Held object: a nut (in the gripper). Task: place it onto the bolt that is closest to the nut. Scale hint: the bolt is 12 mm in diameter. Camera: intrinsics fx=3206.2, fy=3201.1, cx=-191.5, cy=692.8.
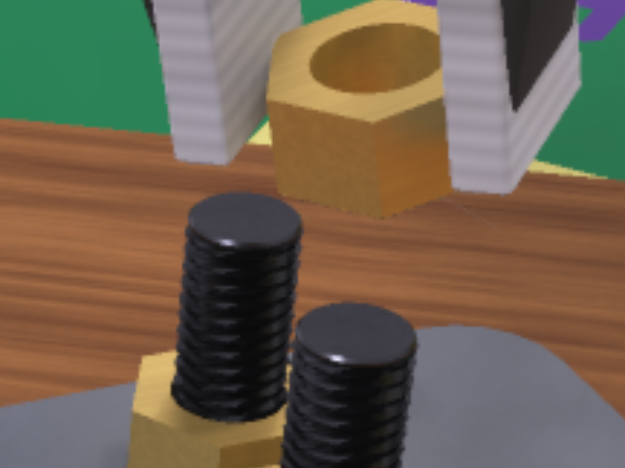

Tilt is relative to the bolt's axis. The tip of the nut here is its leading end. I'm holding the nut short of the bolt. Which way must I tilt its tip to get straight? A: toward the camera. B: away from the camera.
A
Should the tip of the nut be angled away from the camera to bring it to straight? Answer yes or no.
no
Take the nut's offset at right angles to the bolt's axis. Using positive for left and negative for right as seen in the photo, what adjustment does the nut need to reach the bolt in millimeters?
+0.9 mm
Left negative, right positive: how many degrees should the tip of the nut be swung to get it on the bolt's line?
-11°
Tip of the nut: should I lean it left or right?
Left.
